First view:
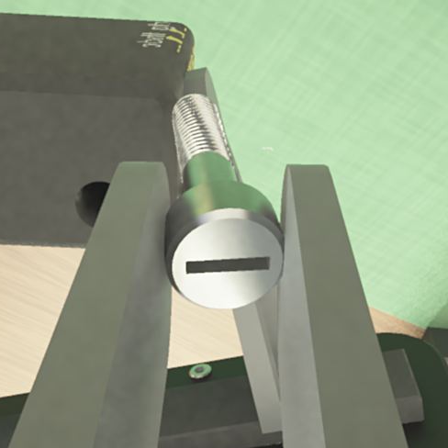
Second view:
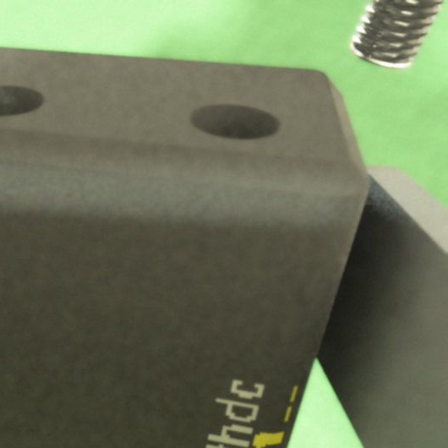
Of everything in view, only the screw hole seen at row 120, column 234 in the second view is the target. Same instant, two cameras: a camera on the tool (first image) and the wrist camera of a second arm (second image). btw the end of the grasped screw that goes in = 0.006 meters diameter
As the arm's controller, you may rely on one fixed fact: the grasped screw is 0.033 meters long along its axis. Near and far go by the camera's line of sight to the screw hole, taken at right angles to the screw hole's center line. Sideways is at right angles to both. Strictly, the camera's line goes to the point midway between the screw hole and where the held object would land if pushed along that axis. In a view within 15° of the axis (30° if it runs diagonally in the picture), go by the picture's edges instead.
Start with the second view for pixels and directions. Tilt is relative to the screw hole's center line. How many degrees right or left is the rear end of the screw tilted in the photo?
9° right.
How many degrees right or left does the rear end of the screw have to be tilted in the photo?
9° left.
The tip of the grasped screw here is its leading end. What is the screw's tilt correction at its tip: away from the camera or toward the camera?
The tip needs 5° toward the camera.
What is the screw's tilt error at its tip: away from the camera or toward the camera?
The tip is off by 5° away from the camera.
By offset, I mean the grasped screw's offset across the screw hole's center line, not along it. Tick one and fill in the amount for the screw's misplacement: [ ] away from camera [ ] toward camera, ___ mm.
Away from camera, 16.1 mm
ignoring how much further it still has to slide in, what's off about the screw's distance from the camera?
it's too far
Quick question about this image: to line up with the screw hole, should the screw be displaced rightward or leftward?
It should be displaced leftward.
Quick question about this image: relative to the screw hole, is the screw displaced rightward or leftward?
It's displaced rightward.
